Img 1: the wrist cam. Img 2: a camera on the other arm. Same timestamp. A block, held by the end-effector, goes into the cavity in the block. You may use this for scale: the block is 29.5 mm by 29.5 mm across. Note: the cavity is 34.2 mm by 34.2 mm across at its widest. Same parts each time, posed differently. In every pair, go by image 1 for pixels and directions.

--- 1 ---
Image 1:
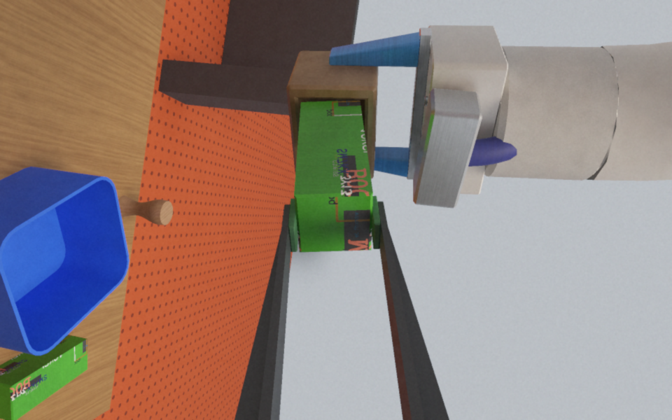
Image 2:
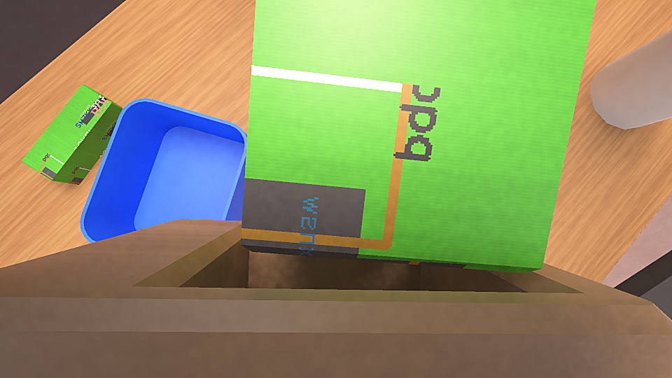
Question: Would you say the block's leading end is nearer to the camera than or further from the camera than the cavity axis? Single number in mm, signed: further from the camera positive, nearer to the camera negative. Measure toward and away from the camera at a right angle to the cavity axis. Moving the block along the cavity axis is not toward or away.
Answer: -3.2

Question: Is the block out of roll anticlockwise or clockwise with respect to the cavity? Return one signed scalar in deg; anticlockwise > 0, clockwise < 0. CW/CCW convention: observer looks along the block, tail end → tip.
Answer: 0.0

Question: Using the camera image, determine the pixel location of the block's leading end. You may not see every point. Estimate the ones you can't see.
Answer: [331, 126]

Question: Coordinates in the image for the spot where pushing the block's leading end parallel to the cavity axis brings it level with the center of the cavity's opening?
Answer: [331, 124]

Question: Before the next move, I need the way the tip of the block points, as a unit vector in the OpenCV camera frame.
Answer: [-0.01, -0.62, 0.78]

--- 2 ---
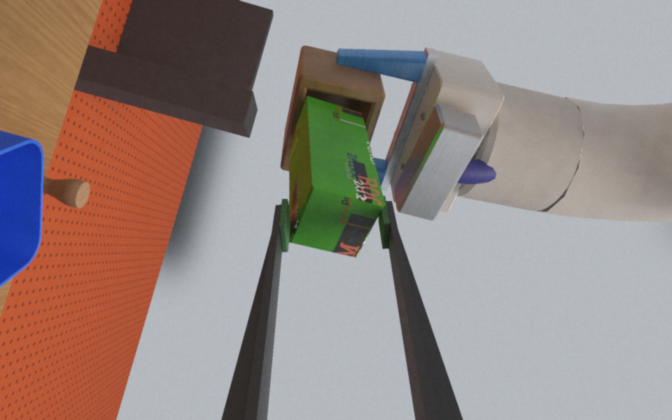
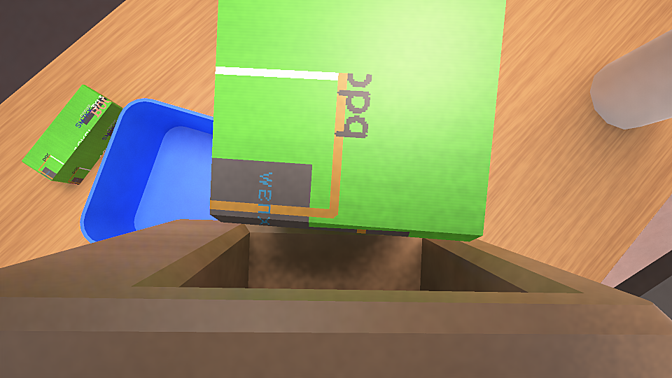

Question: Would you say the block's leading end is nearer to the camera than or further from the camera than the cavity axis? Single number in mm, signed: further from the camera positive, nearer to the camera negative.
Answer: -1.2

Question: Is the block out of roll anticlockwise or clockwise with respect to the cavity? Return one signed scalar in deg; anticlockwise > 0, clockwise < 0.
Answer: -6.9

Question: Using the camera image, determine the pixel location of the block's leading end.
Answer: [324, 128]

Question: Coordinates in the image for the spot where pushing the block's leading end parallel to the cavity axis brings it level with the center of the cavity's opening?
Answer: [324, 125]

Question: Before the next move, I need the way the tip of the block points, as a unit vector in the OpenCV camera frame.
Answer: [-0.06, -0.61, 0.79]

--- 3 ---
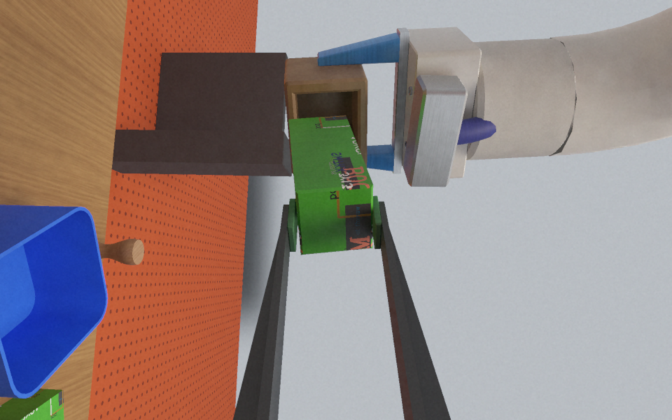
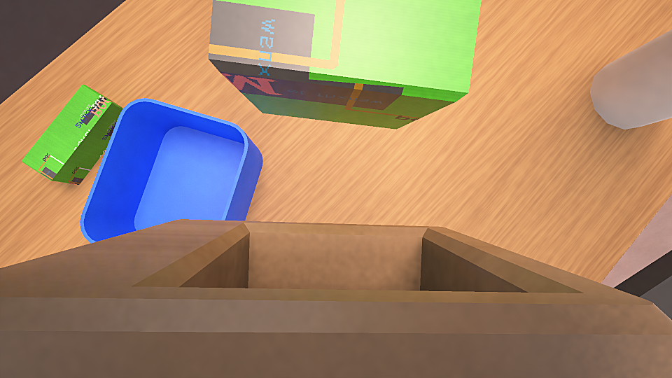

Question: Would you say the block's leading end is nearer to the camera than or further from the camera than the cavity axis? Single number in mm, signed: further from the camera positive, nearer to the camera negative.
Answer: 1.8

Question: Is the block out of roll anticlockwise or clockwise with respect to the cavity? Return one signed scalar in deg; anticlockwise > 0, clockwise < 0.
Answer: 0.0

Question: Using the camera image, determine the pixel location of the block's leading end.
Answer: [318, 143]

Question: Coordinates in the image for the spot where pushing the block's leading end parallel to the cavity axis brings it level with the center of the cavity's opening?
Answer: [317, 127]

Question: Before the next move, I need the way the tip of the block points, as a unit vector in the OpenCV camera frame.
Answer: [-0.10, -0.51, 0.86]

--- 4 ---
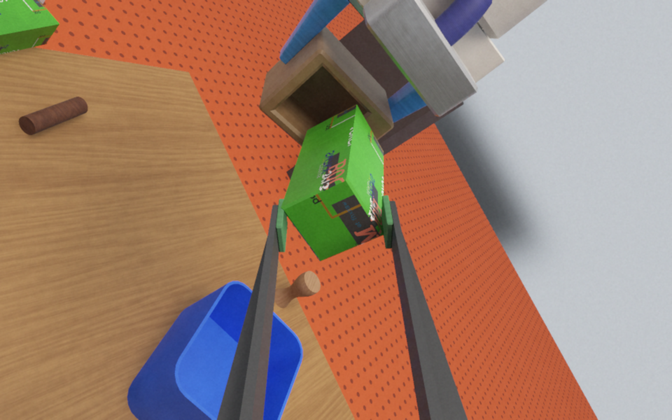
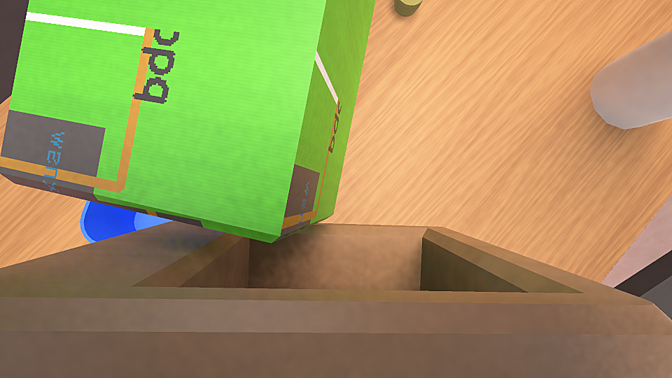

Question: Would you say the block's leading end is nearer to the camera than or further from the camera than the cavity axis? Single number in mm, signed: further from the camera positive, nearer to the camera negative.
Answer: 14.4

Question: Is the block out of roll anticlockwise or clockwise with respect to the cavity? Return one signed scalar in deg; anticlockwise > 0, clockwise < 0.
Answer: -12.2

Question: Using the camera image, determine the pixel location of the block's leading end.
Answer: [345, 140]

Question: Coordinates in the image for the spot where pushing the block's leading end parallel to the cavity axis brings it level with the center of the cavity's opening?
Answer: [345, 135]

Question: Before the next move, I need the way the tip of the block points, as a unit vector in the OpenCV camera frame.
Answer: [0.09, -0.53, 0.84]

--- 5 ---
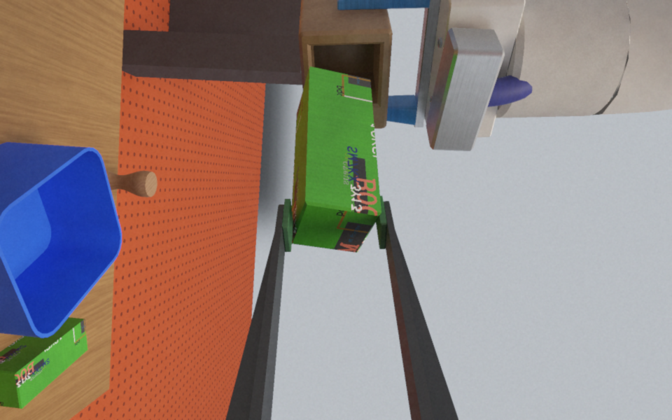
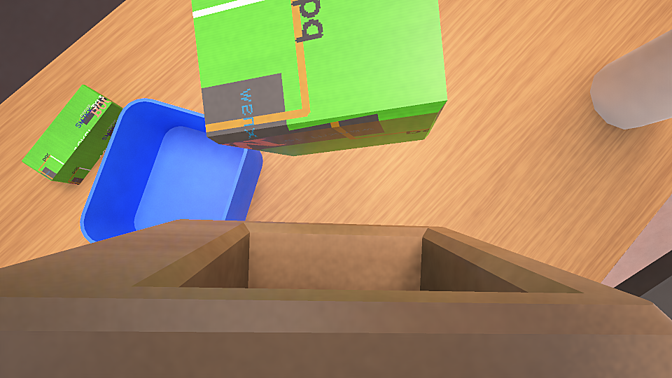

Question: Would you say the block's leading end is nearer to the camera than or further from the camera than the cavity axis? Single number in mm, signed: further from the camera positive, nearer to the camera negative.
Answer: 0.4

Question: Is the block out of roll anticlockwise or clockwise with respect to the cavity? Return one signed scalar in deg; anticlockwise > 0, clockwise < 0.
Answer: -16.6

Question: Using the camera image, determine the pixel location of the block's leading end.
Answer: [332, 95]

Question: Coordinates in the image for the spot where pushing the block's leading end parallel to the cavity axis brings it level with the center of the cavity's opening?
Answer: [331, 79]

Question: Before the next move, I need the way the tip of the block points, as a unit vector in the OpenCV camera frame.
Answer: [0.00, -0.81, 0.59]

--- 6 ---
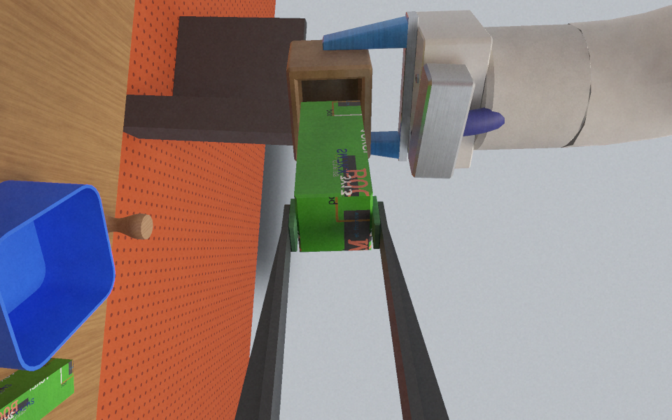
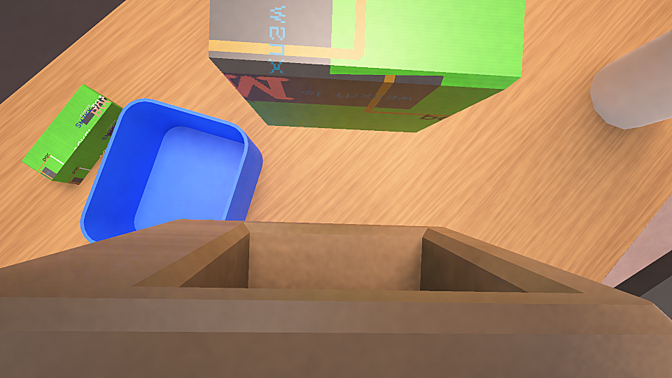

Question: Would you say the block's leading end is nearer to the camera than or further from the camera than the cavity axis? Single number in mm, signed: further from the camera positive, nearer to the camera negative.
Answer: 0.0

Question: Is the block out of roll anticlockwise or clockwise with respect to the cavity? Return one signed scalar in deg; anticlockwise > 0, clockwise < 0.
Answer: 0.0

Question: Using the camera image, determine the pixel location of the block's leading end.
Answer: [331, 126]

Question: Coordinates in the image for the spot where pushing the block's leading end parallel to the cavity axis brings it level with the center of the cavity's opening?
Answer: [330, 110]

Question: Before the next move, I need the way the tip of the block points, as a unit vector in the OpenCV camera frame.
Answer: [-0.01, -0.62, 0.78]
